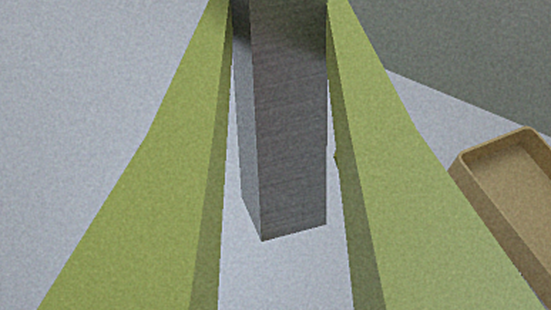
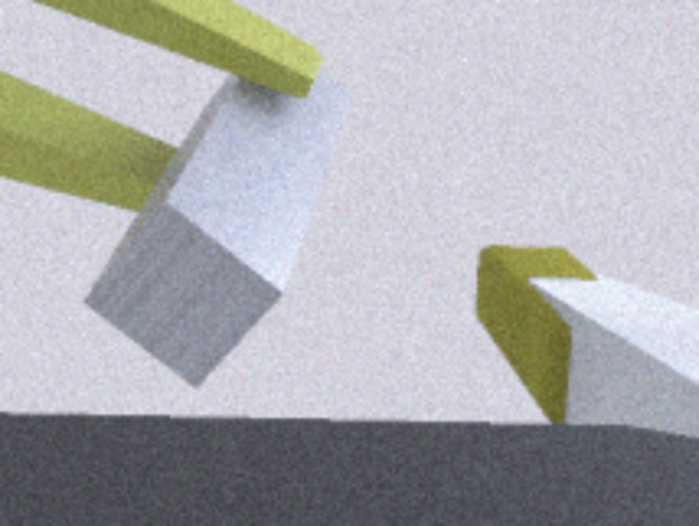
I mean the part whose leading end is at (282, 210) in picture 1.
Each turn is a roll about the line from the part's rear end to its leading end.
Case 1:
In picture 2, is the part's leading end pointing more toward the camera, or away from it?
toward
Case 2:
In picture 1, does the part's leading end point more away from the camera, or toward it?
away
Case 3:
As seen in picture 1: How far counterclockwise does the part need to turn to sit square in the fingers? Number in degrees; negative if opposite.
-18
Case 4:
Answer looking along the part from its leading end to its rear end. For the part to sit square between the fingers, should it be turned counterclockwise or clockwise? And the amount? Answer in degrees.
18 deg counterclockwise
